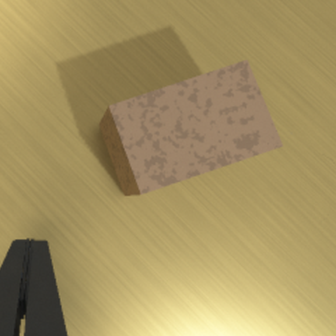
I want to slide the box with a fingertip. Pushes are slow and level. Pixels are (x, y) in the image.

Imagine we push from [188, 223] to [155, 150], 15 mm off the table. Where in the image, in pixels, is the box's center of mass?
[180, 133]

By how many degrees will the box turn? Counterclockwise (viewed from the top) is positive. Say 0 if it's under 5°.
-25
